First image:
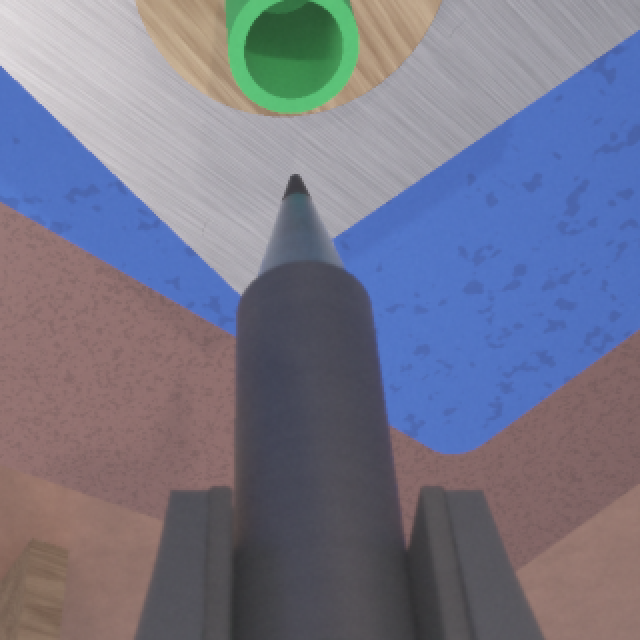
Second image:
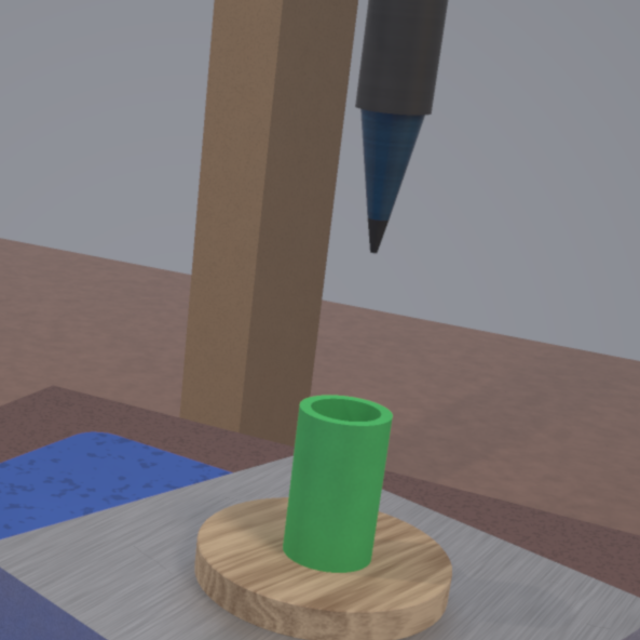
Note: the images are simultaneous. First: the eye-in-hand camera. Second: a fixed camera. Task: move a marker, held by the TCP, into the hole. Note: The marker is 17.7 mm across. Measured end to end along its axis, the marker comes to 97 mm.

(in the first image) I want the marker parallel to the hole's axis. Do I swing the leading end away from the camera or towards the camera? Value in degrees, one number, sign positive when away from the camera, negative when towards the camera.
-1
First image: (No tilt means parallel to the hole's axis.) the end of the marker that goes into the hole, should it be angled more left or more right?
left
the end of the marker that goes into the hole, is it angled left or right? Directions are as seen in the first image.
right
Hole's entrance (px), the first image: (293, 50)
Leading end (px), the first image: (295, 178)
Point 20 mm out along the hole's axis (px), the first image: (302, 104)
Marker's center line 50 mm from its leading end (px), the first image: (309, 404)
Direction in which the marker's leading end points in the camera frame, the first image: [0.00, -0.75, 0.66]
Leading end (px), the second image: (373, 252)
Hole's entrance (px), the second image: (346, 409)
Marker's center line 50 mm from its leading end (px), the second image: (403, 36)
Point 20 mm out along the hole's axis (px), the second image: (356, 334)
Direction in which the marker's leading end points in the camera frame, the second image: [-0.08, 0.93, 0.36]
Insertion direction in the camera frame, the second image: [-0.08, 0.94, 0.32]
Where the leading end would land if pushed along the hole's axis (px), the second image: (351, 413)
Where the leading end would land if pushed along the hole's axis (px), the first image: (278, 56)
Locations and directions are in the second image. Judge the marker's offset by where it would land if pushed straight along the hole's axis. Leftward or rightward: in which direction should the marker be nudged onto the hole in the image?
Leftward
